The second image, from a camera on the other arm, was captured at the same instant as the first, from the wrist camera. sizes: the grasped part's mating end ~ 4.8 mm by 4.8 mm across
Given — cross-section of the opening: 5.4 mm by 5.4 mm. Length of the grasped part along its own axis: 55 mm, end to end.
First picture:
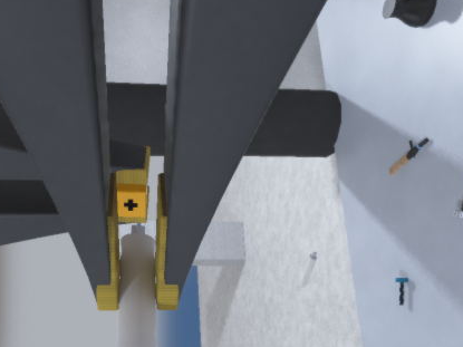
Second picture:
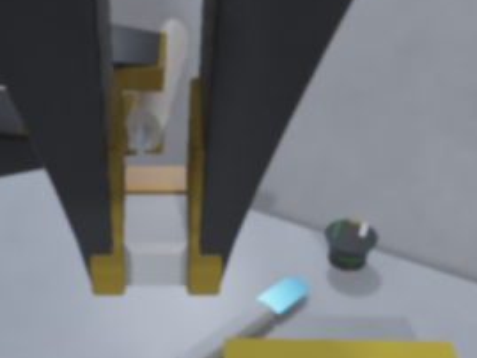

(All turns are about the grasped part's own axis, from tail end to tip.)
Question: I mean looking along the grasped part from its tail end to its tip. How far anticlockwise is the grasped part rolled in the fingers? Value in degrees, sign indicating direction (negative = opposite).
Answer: -8
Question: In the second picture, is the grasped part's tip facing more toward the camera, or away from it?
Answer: Toward
